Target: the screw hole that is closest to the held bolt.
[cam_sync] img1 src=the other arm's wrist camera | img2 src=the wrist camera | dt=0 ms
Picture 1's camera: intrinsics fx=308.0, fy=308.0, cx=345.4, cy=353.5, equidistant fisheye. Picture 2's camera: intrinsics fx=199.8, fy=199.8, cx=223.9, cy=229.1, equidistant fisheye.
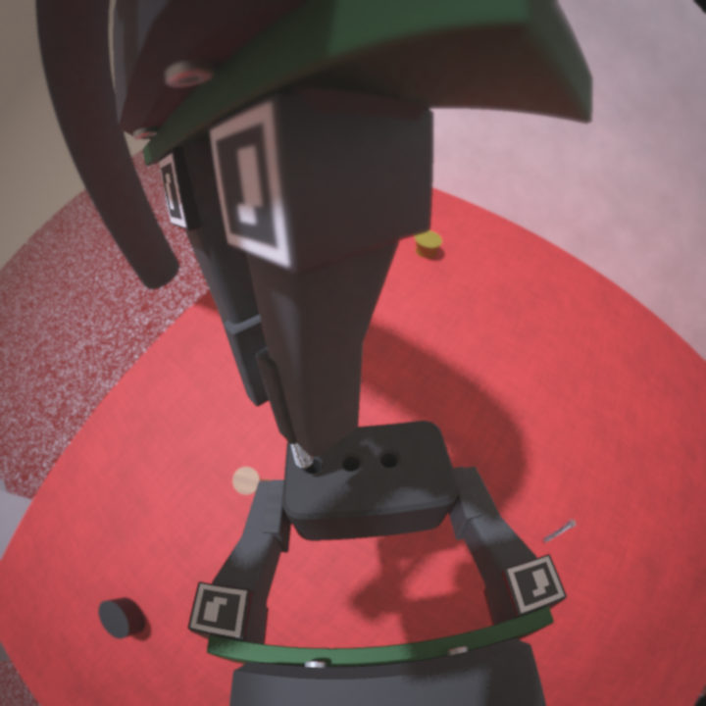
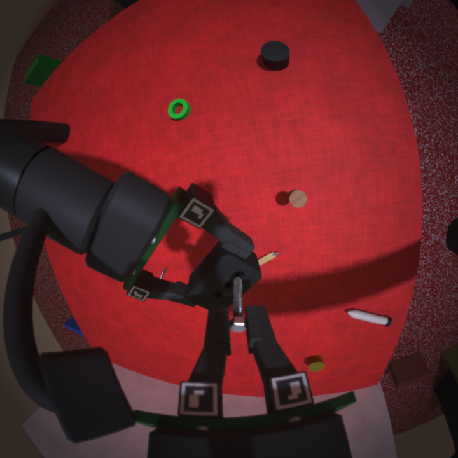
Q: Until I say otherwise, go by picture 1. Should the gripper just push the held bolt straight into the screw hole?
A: No. Swing the held bolt's back end 4° away from the camera, pivoting on its tip. Move the held bolt 2 mm right and 4 mm away from the camera. Then push it straight in.
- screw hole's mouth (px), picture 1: [312, 464]
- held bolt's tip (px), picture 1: [304, 460]
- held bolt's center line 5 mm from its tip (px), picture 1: [302, 452]
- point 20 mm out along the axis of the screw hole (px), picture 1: [304, 431]
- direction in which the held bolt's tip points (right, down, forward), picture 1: [0.00, 0.76, 0.65]
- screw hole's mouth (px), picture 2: [239, 275]
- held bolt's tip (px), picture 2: [237, 280]
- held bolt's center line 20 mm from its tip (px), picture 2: [237, 301]
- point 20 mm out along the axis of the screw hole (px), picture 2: [242, 294]
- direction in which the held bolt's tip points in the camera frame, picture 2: [0.04, -0.49, 0.87]
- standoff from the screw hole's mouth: 10 mm
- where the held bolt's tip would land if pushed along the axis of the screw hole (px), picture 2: [236, 271]
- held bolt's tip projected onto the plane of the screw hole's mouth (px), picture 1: [308, 474]
